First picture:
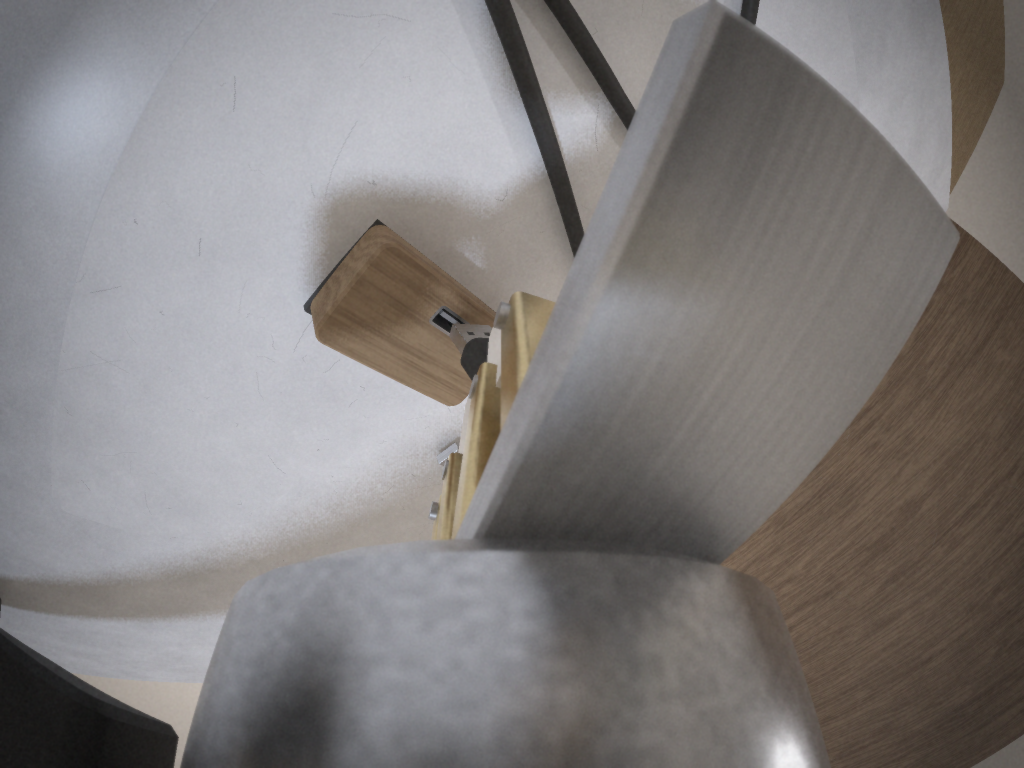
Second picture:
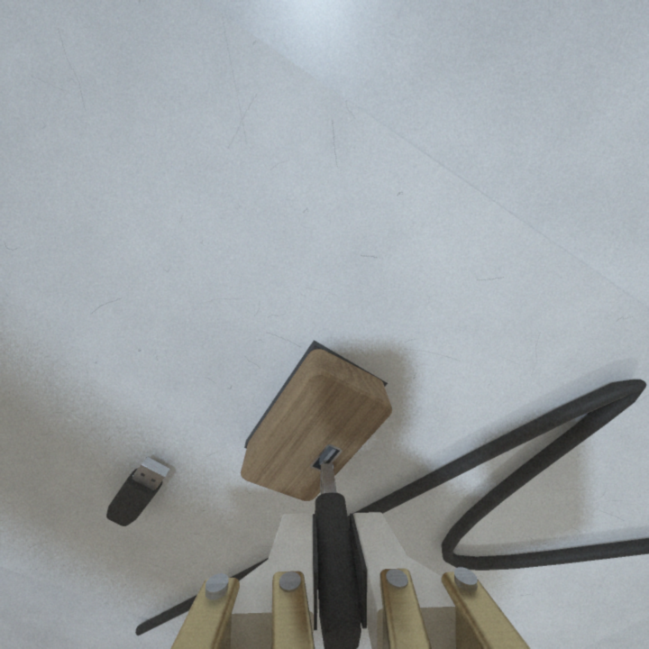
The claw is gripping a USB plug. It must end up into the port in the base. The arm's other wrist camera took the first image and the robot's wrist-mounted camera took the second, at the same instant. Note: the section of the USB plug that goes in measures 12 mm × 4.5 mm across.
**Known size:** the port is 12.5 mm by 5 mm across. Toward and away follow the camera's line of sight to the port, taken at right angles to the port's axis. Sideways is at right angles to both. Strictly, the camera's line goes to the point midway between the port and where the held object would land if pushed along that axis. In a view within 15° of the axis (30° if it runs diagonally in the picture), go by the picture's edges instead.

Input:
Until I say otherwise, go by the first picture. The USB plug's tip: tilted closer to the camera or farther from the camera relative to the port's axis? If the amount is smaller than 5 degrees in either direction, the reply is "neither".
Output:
neither

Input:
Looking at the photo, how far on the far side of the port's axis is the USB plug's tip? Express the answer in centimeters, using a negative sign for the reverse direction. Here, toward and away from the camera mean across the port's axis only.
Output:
0.28

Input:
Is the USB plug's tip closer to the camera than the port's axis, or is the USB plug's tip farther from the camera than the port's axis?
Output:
Farther

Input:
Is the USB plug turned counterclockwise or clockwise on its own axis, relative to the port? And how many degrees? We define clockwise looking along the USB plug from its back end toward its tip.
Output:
30 degrees counterclockwise

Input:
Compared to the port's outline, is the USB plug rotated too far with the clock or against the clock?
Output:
against

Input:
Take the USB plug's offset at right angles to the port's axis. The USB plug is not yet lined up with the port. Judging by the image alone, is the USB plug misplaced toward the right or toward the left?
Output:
Toward the right

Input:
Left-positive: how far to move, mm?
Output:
3.1 mm
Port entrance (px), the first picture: (451, 324)
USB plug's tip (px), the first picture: (469, 330)
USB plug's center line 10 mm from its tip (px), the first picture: (483, 348)
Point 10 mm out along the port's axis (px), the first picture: (464, 343)
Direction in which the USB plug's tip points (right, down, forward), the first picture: [-0.45, -0.59, 0.67]
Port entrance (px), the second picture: (325, 458)
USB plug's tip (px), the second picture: (326, 474)
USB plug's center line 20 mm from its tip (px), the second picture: (332, 532)
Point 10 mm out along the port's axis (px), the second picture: (327, 483)
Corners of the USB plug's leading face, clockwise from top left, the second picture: (320, 463), (333, 462), (331, 485), (319, 486)
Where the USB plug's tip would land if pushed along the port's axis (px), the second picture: (326, 466)
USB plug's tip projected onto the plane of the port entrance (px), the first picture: (464, 324)

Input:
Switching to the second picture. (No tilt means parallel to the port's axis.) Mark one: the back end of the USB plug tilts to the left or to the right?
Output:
right

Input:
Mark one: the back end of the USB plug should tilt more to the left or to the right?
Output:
left
